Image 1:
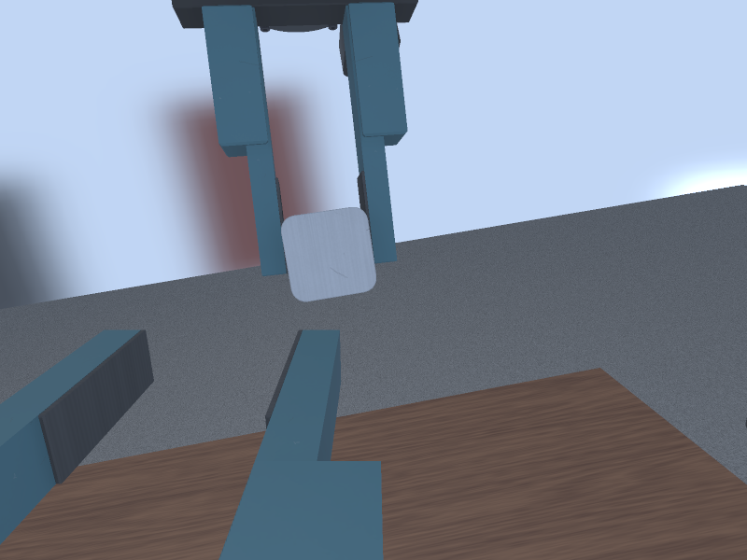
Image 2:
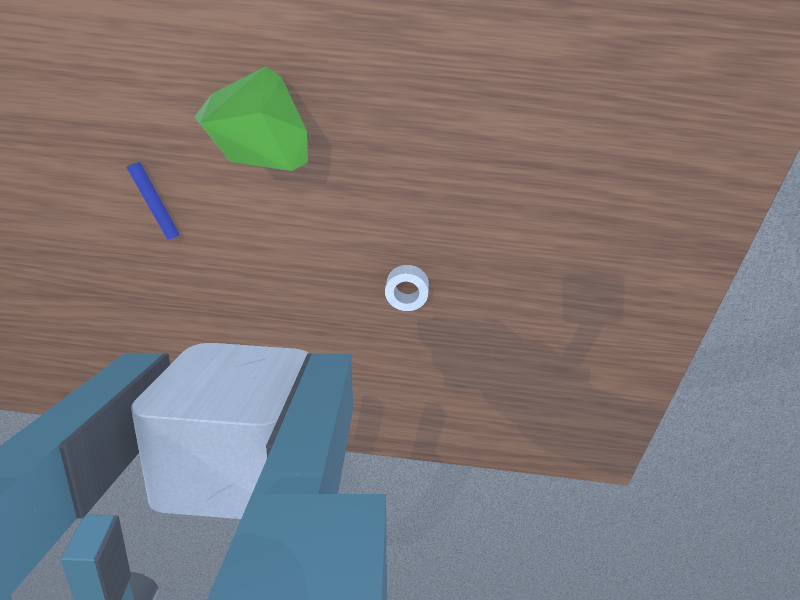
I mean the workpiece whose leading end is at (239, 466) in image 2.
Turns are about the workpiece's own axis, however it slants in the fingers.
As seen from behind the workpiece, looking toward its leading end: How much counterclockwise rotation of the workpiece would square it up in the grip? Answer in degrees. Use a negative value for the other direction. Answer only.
2.9
